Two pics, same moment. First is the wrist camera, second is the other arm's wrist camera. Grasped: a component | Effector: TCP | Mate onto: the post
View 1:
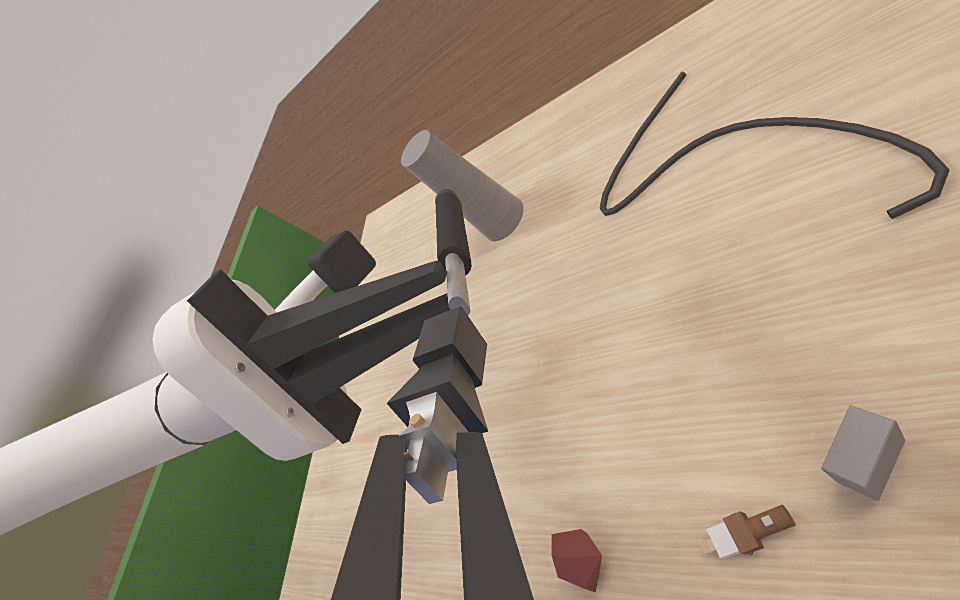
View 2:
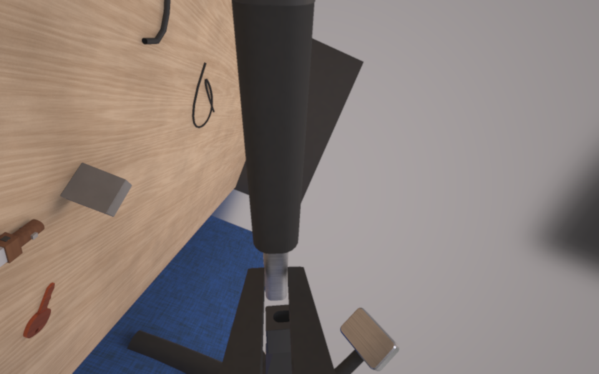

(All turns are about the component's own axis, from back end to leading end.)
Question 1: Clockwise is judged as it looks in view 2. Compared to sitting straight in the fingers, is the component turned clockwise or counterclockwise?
Clockwise
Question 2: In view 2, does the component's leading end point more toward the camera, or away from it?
Toward
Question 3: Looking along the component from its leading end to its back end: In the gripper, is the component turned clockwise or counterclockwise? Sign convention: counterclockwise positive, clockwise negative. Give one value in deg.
-32
